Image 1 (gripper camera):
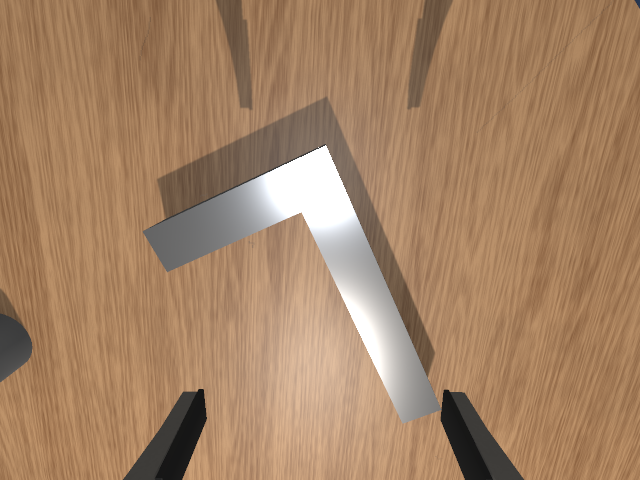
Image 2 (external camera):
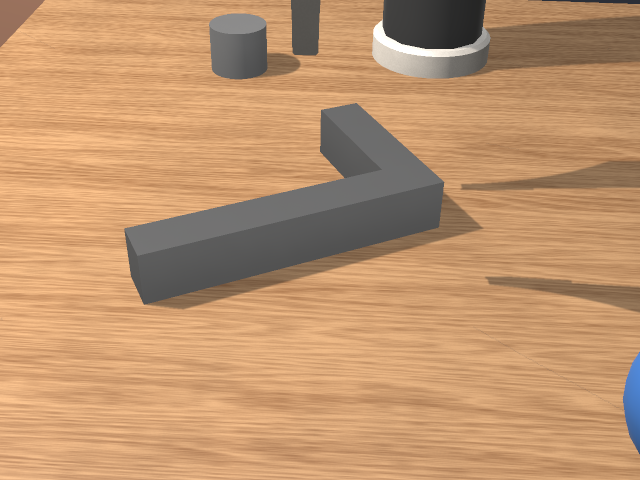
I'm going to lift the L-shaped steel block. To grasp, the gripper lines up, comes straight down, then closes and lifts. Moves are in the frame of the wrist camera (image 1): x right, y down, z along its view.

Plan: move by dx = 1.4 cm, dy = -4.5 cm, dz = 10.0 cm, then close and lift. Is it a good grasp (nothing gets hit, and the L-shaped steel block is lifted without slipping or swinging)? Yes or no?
No

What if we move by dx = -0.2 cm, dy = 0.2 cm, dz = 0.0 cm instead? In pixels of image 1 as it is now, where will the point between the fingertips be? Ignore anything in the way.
(315, 411)

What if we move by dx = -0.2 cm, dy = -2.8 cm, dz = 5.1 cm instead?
(317, 289)

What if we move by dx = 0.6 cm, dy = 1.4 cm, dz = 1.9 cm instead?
(340, 419)

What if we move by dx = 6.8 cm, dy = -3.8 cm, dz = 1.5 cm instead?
(521, 275)

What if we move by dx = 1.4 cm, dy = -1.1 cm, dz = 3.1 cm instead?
(359, 339)

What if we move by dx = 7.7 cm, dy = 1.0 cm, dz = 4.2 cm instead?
(507, 382)

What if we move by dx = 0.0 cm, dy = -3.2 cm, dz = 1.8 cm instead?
(322, 292)

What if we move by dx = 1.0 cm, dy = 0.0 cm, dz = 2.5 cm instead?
(350, 373)
